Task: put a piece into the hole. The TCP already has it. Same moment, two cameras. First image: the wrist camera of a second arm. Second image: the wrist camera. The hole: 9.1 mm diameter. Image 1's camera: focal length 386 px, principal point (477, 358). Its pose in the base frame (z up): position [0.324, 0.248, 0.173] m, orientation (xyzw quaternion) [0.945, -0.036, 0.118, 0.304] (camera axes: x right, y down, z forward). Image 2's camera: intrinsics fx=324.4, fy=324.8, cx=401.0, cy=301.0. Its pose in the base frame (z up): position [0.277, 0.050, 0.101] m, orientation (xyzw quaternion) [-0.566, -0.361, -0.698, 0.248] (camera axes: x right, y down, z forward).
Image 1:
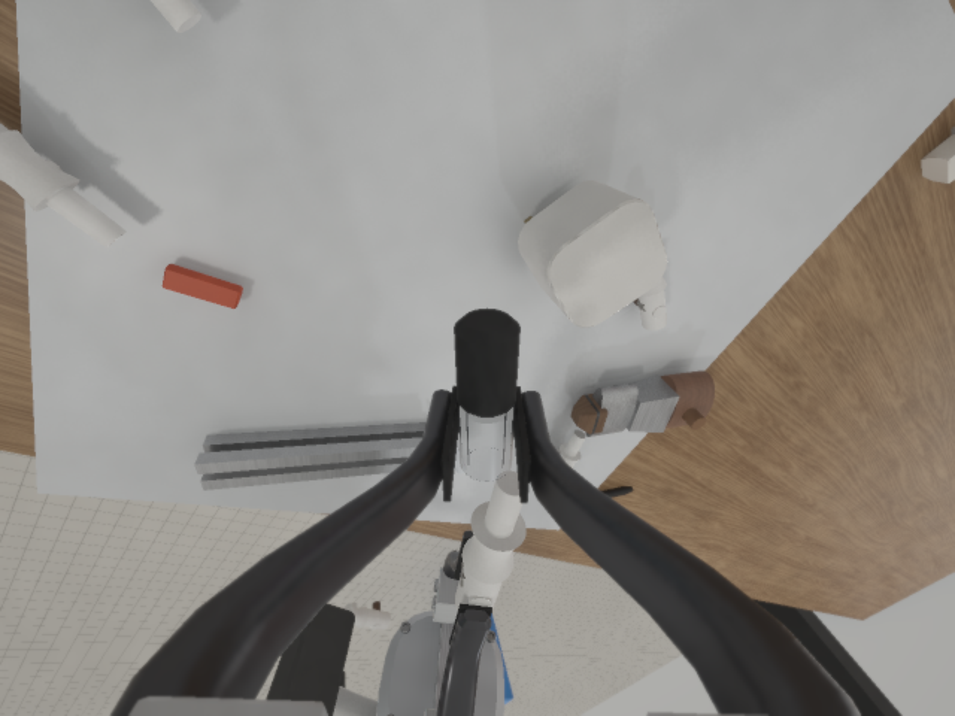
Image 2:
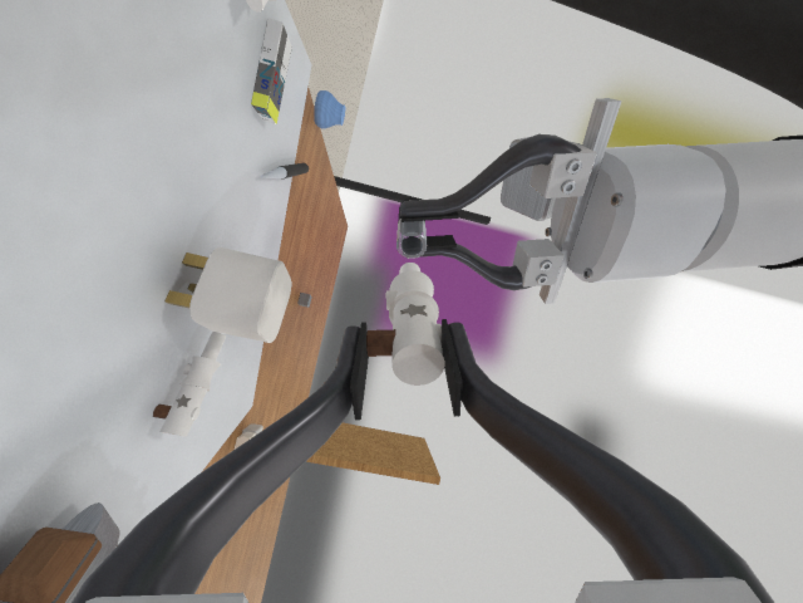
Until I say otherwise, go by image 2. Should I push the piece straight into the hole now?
No. Tilt the piece's tail end 2.2 degrees left and 10.2 degrees to the far side, pivoting on its tip. Shift the piece 1 mm right and 7 mm to the near side. Then push it straight in.

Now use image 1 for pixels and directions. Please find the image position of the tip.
(512, 482)

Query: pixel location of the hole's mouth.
(485, 461)

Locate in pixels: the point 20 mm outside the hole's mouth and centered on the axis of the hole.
(485, 510)

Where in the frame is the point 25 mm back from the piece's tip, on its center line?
(493, 540)

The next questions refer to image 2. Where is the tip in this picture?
(410, 271)

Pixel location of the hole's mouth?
(411, 246)

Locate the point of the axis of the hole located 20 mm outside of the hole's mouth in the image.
(411, 272)

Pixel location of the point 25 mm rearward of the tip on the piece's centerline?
(412, 300)

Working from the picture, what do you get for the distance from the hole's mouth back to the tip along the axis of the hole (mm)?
9

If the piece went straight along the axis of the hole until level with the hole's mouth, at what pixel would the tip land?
(410, 260)

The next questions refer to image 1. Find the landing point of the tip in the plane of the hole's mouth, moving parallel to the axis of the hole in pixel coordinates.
(513, 459)
